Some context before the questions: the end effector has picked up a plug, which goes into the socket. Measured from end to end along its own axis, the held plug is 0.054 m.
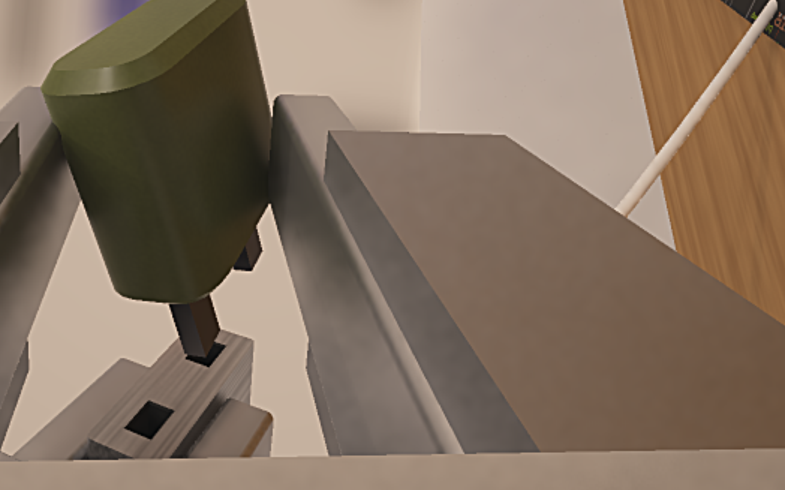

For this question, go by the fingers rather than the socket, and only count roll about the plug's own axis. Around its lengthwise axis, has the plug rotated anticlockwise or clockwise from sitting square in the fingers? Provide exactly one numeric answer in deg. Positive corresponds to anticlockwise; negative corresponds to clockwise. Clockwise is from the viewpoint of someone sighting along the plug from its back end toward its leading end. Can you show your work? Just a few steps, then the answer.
Across its leading end, its midline runs from [218, 299] to [237, 301]
Square in the fingers, that would run from [217, 302] to [238, 297]
So it's rolled about 26° clockwise
=> -26
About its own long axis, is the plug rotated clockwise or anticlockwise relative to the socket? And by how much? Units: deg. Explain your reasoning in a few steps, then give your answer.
Across its leading end, its midline runs from [218, 299] to [237, 301]
Matched to the socket, that would run from [218, 298] to [237, 301]
So it's rolled about 2° anticlockwise
=> anticlockwise, 2 deg
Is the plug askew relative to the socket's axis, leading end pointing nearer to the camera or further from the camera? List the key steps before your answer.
If it were straight, the plug would be seen about 58° from end-on
It's seen about 51° from end-on
Its back end leans 58 - 51 = 7° nearer to the camera, so its leading end points further from the camera
=> further
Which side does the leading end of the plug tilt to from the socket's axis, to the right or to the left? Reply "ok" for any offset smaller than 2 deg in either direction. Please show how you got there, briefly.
Leading end at [227, 300]
50 mm back along its center line: [156, 49]
If it were straight, that would be at [242, 32]
The difference has a component of 83.7 px to the left
At about 6.27 px/mm, that's 83.7 / 6.27 = 13.3 mm
Its back end leans asin(13.3 / 50) = 15° that way, so its leading end points to the right
=> right
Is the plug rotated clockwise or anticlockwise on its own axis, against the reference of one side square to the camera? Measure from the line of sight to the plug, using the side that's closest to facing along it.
clockwise
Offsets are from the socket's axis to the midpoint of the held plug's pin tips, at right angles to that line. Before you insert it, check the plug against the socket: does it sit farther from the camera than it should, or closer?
Closer
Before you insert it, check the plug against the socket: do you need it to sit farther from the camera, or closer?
Farther
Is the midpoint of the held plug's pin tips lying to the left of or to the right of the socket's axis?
right
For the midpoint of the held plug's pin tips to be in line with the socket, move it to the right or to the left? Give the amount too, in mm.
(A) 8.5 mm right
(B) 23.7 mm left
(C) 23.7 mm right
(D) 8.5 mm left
D
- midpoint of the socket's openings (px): [180, 383]
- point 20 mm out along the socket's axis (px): [182, 293]
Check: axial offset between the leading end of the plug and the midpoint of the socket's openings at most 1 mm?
no
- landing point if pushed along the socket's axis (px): [222, 392]
